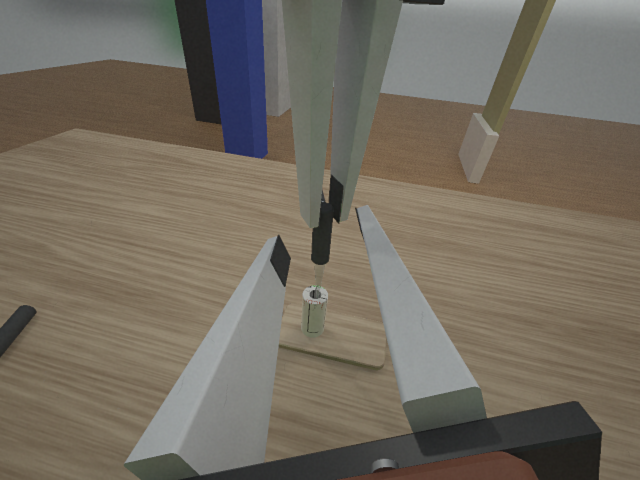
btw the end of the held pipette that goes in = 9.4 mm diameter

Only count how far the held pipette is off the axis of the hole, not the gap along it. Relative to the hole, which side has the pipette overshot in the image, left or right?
Right
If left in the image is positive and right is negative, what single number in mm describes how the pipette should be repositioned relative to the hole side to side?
+2.0 mm
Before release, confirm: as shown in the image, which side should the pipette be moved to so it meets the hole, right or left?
Left
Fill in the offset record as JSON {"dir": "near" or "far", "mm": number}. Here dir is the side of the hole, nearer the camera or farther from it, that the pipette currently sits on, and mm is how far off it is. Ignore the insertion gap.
{"dir": "near", "mm": 3.6}
